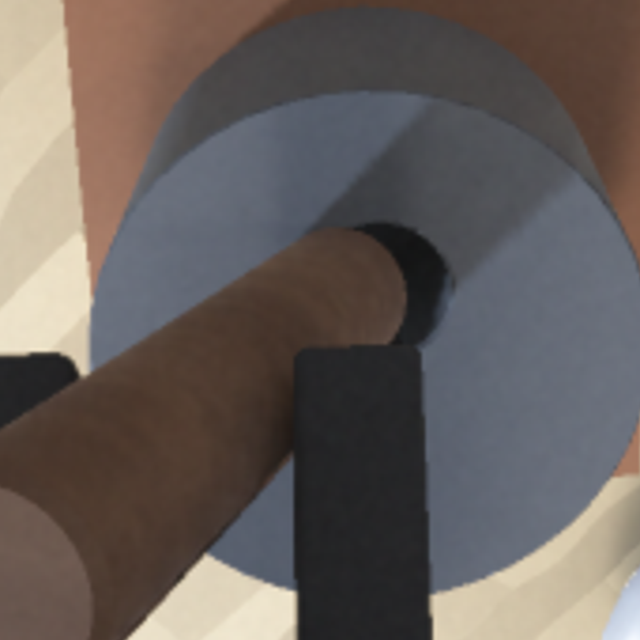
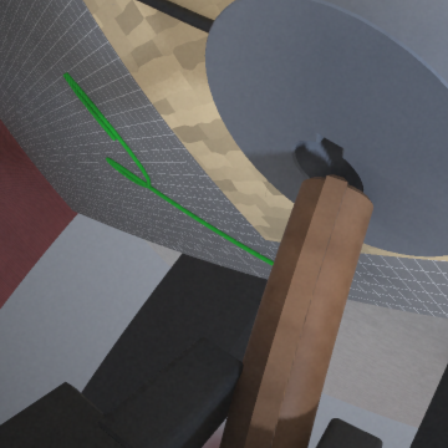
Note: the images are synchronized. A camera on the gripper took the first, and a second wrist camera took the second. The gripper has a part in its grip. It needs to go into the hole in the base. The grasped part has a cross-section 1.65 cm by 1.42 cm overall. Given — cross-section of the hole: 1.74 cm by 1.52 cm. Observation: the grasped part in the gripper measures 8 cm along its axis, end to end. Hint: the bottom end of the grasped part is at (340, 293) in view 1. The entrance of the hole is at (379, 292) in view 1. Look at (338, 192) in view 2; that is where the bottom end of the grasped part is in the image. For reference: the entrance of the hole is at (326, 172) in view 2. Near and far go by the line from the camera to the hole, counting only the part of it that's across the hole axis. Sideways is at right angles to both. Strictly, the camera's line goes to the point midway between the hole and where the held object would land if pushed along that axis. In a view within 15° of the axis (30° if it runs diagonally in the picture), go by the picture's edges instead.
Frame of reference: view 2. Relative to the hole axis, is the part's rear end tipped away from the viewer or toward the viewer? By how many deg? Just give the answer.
8° away
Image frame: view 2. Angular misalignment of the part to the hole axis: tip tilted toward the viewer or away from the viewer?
Toward
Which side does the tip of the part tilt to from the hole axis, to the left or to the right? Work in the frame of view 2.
Left
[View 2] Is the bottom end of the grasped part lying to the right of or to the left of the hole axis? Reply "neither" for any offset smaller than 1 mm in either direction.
Right
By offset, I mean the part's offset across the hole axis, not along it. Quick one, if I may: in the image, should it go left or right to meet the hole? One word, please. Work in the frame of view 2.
left
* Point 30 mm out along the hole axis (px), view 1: (383, 428)
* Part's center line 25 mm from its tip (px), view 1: (272, 352)
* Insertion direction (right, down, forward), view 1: [0.04, -0.33, 0.94]
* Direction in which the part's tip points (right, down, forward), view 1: [0.27, -0.14, 0.95]
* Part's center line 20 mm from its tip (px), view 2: (306, 293)
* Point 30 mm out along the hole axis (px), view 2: (235, 299)
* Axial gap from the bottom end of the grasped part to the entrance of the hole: 0.0020 m
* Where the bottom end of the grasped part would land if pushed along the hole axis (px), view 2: (344, 184)
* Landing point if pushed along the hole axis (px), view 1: (341, 286)
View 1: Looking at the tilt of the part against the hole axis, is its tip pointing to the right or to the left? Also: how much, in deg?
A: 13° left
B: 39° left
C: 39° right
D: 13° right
D
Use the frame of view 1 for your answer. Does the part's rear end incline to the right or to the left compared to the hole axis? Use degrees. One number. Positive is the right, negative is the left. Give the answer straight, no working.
-13
